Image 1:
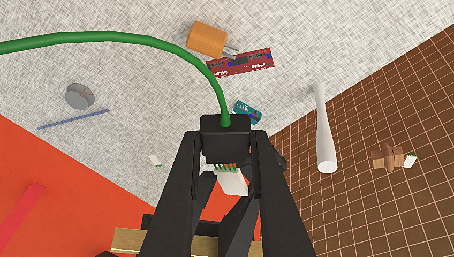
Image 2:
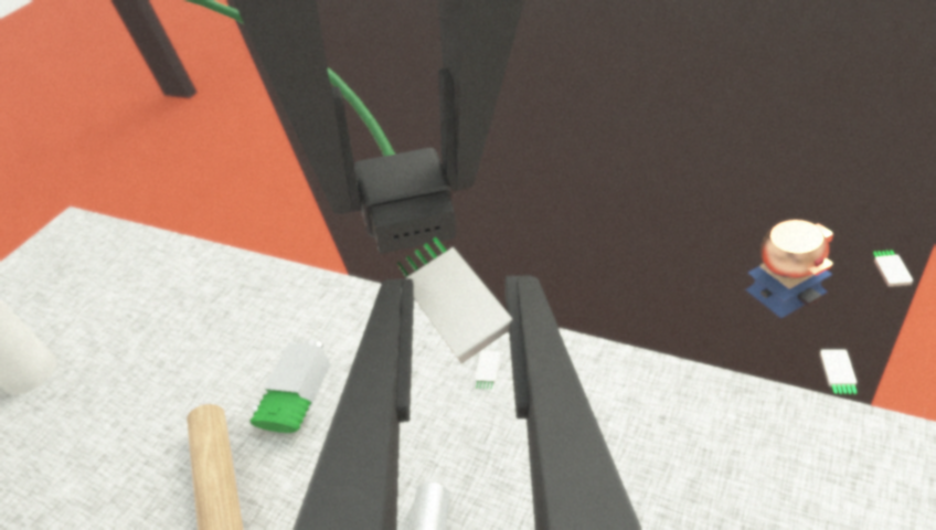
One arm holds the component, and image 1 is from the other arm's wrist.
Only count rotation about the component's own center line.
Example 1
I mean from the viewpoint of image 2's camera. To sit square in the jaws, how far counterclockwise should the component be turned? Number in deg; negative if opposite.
-15
